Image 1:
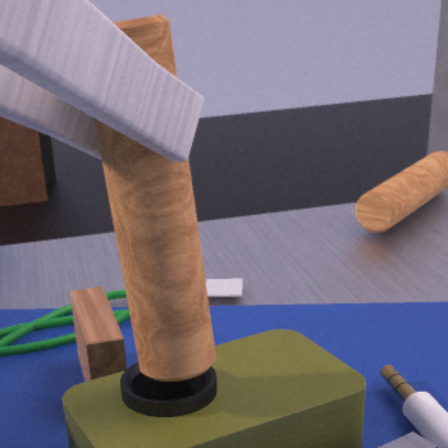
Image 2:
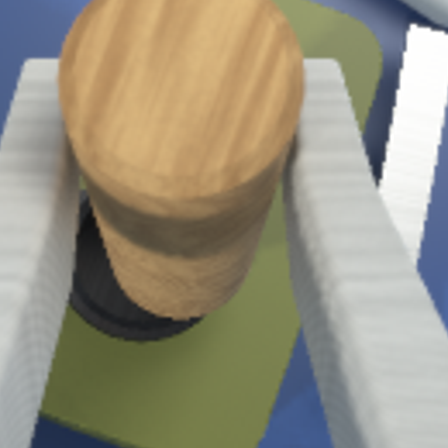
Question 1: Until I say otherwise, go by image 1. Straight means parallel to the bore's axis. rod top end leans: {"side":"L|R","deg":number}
{"side":"L","deg":5}
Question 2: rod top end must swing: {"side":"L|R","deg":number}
{"side":"R","deg":5}
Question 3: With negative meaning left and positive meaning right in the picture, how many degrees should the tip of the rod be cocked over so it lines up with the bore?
-5°
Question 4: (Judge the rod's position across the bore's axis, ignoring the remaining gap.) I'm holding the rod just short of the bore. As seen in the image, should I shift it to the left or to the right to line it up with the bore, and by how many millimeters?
To the left, 4 mm
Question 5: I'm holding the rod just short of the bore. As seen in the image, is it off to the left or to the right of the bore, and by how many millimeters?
To the right, 4 mm
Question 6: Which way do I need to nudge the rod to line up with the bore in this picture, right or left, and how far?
Left, 4 mm
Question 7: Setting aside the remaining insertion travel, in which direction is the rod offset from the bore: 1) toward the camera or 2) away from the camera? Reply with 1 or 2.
1
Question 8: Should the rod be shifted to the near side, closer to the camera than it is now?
No
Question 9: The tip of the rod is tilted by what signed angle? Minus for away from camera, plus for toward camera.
+5°
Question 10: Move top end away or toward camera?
toward
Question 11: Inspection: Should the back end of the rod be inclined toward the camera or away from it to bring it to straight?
The back end should be inclined 5° toward the camera.
